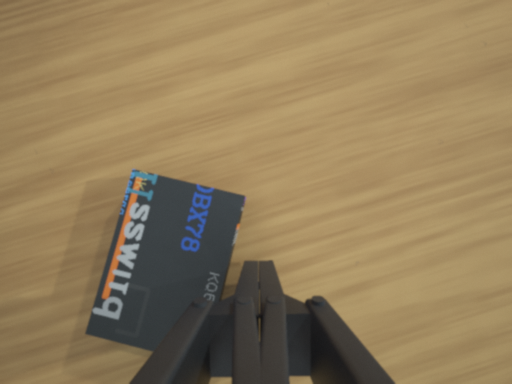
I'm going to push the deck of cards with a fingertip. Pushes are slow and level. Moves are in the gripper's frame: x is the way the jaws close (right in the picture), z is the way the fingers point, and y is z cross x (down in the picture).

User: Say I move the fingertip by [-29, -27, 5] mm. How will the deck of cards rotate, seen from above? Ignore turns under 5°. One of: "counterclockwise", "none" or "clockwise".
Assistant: counterclockwise
